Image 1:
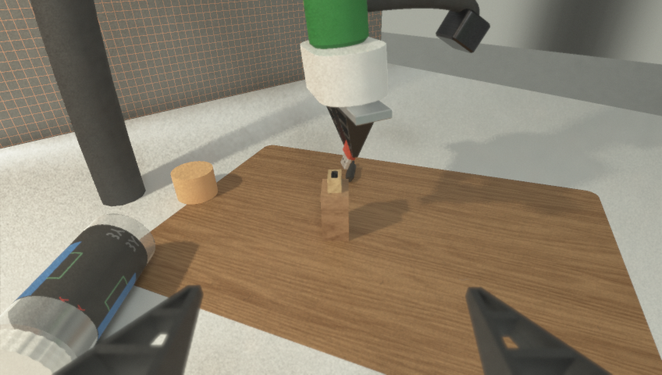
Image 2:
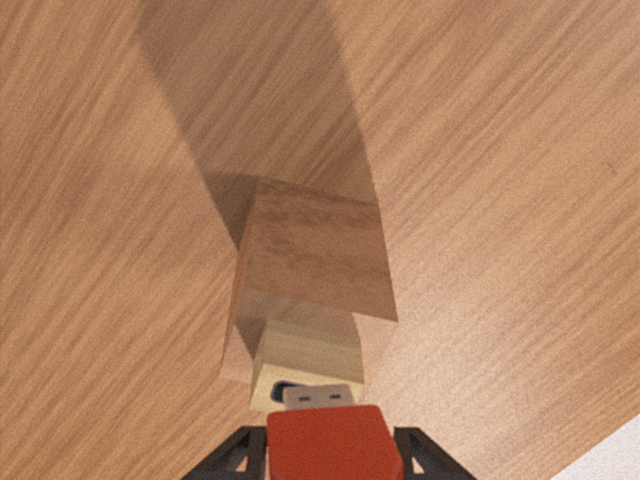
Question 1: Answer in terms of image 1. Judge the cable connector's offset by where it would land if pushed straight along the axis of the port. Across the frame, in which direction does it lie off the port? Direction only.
right

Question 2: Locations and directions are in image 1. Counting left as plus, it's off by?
-8.5 mm

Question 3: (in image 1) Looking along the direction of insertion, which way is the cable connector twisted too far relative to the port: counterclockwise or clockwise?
counterclockwise

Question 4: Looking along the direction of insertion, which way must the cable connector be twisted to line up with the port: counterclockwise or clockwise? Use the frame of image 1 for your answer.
clockwise

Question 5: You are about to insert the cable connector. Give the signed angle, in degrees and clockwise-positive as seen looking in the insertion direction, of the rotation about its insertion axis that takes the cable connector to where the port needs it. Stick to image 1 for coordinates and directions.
+17°

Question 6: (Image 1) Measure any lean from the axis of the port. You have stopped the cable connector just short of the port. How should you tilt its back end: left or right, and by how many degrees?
Left, 20°

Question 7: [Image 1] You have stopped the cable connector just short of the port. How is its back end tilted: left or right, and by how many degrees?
Right, 20°
